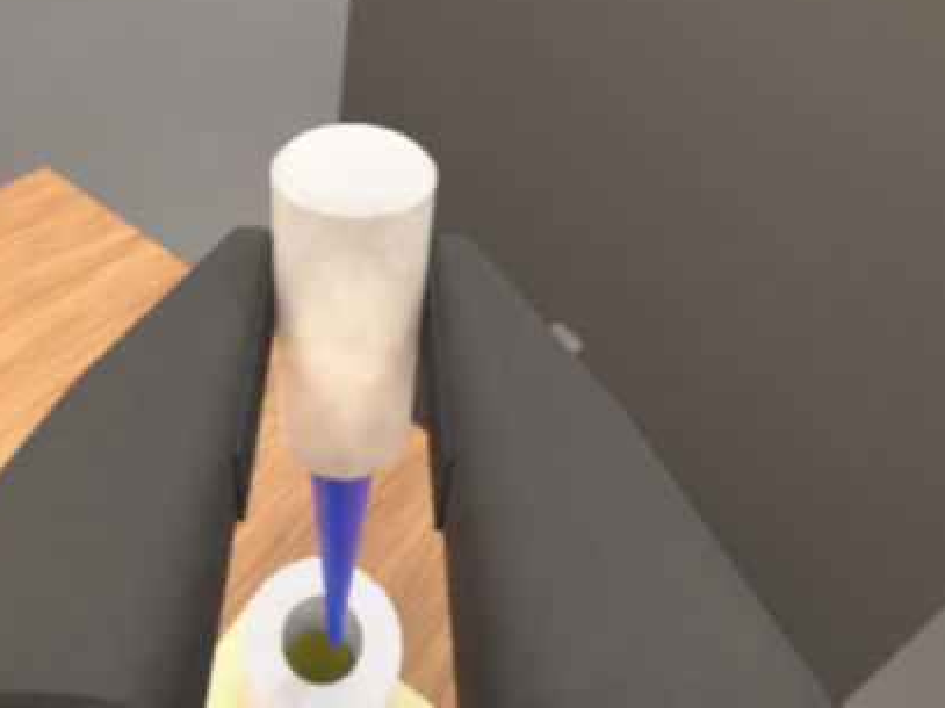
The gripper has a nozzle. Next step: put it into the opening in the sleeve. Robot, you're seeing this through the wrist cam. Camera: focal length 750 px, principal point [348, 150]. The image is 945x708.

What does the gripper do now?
Tilt the nozzle's top 4° right, pivoting on its tip. Move the nozzle 2.0 mm left. Then slide it straight in.
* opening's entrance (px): [322, 638]
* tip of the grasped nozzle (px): [335, 637]
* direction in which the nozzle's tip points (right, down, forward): [-0.03, 0.86, 0.51]
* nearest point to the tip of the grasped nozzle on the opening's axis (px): [323, 631]
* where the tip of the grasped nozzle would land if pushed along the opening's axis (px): [334, 643]
